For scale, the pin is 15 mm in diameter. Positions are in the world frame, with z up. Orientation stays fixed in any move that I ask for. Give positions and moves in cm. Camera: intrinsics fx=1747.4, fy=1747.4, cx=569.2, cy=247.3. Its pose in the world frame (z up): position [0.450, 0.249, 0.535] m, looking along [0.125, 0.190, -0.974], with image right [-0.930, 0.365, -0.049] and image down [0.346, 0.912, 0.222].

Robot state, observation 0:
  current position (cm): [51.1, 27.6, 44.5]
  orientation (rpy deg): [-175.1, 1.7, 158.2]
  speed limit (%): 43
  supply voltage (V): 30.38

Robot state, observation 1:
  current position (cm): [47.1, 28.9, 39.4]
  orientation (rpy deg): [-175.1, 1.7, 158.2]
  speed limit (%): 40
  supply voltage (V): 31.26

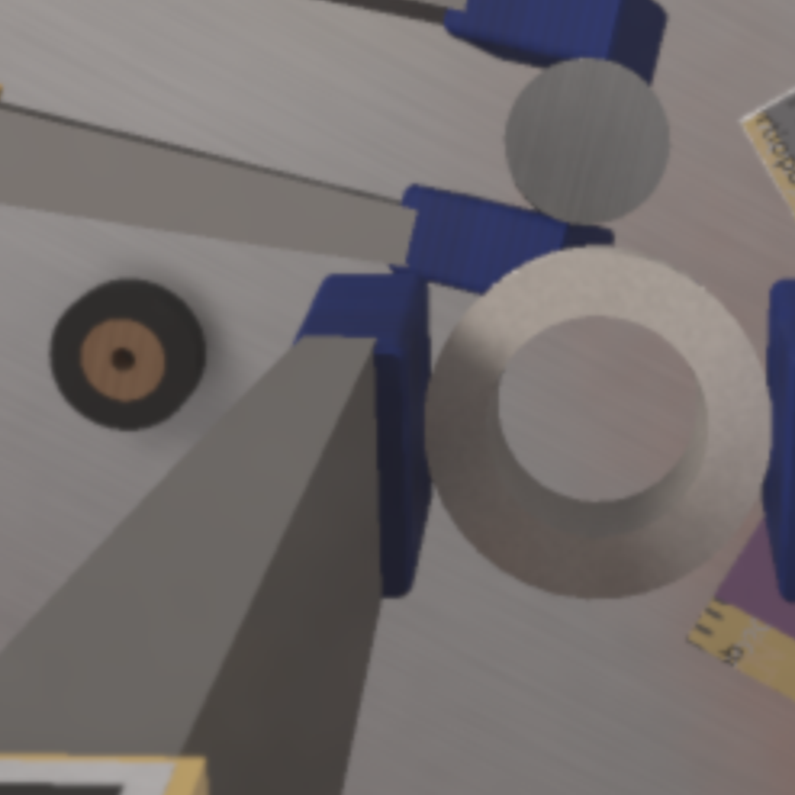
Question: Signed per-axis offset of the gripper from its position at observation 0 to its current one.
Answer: [-4.0, 1.3, -5.1]
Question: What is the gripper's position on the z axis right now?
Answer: 39.4 cm
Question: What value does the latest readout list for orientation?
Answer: [-175.1, 1.7, 158.2]
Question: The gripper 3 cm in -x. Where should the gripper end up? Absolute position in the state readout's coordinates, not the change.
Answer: [44.1, 28.9, 39.4]
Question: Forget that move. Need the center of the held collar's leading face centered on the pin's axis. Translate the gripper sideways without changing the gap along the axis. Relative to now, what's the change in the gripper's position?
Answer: [-0.7, -2.2, -0.4]
